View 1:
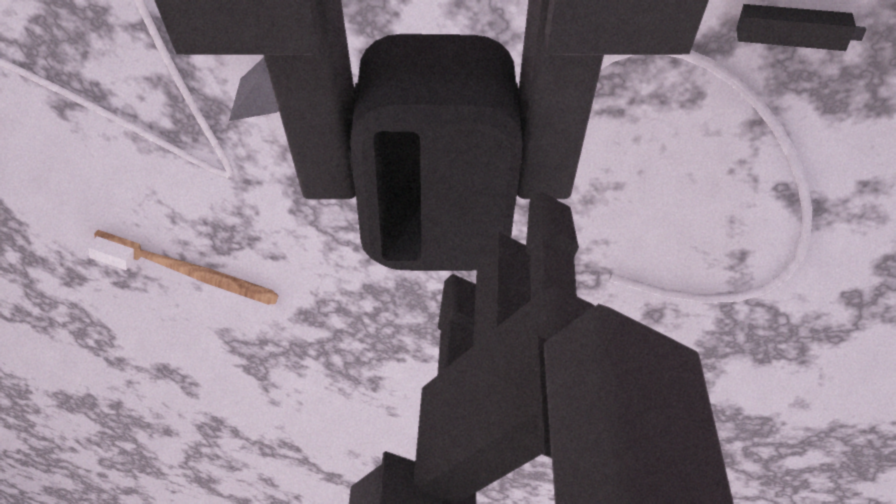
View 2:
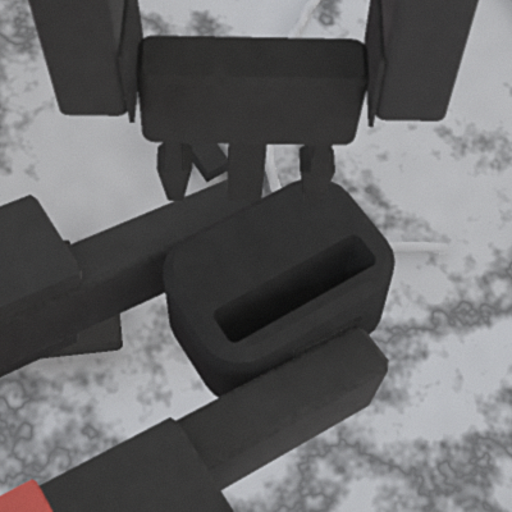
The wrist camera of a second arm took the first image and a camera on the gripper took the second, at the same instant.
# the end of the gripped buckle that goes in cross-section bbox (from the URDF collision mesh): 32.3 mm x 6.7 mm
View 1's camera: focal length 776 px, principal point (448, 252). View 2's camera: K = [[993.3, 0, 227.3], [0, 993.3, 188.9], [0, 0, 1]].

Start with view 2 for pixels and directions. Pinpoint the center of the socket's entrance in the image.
(296, 286)
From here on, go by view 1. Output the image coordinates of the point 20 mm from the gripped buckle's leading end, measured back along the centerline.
(502, 343)
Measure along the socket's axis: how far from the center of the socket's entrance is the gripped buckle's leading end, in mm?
11 mm
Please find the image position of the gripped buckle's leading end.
(503, 247)
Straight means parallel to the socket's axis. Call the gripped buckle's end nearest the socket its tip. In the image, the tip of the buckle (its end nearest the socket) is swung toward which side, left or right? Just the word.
right
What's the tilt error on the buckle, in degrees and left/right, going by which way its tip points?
3° right
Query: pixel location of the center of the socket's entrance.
(399, 202)
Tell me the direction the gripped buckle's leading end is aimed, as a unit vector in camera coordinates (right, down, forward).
[0.06, -0.76, 0.65]
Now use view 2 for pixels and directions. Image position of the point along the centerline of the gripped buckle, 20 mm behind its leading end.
(248, 126)
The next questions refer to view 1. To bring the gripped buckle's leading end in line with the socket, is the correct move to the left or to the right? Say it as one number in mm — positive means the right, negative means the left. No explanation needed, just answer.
-18
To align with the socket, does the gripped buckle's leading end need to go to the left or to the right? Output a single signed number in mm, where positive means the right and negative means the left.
-18
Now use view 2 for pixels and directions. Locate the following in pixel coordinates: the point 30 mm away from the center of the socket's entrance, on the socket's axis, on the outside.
(304, 201)
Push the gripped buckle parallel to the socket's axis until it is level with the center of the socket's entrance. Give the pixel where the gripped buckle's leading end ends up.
(243, 217)
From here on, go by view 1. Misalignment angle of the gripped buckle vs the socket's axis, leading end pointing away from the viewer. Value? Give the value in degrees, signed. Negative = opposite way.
0
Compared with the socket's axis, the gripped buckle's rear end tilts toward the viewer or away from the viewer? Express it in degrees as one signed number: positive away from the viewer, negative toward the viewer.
0
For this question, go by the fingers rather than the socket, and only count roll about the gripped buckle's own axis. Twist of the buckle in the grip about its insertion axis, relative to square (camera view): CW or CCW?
CCW
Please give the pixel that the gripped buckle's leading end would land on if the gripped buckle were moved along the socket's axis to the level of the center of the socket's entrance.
(500, 202)
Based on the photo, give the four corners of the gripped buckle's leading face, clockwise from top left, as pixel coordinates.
(442, 282), (539, 190), (572, 207), (472, 295)
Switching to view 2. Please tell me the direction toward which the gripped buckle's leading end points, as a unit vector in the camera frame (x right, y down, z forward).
[-0.02, 0.51, 0.86]
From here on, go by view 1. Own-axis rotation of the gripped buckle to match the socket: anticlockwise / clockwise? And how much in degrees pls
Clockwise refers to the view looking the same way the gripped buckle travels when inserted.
32° anticlockwise
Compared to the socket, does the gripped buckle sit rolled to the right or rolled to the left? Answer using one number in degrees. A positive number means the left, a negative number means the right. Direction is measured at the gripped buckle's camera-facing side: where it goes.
-32
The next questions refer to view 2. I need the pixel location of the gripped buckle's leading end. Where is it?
(244, 186)
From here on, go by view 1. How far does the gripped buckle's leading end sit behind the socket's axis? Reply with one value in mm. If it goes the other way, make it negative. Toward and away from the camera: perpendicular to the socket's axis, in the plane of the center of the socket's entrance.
0
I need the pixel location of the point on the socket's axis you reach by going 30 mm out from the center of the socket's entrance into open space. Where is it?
(392, 338)
